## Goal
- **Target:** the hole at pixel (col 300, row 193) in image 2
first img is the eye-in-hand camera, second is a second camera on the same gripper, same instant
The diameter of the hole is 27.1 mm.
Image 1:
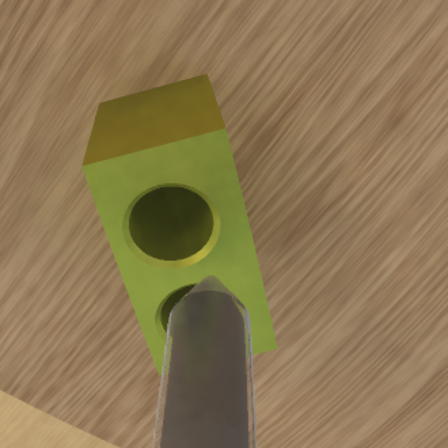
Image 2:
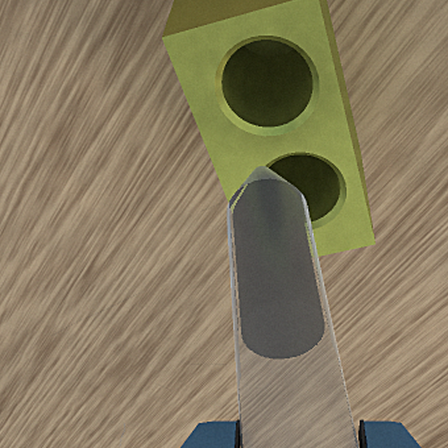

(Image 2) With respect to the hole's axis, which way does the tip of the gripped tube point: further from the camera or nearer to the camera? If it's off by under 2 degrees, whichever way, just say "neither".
neither

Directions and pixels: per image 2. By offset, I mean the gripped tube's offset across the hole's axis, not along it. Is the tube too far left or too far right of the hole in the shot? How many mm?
Left, 12 mm

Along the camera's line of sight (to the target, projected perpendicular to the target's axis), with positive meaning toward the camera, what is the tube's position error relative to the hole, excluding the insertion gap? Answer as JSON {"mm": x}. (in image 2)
{"mm": 14}

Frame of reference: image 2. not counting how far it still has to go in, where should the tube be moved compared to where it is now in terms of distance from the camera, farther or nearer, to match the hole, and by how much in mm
farther, 14 mm

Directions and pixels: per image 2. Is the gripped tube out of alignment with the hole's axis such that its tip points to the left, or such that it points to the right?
Left

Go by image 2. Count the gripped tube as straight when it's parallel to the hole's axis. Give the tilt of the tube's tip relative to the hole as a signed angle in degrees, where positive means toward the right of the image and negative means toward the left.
-5.6°
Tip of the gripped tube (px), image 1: (210, 283)
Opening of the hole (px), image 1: (171, 227)
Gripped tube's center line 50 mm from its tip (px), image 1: (206, 395)
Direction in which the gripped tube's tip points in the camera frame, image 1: [0.10, -0.38, 0.92]
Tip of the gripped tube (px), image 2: (261, 174)
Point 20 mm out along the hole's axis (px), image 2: (301, 229)
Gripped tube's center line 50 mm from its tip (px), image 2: (276, 280)
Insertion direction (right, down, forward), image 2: [-0.02, -0.69, 0.72]
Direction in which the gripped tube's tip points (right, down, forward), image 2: [-0.11, -0.69, 0.71]
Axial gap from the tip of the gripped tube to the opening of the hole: 11 mm
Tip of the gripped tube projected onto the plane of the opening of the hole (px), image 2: (262, 156)
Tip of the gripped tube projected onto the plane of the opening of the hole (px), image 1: (207, 264)

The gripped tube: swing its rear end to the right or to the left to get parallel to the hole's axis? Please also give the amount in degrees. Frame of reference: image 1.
Right, 5.5 degrees

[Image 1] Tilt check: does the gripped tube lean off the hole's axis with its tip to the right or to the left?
Right
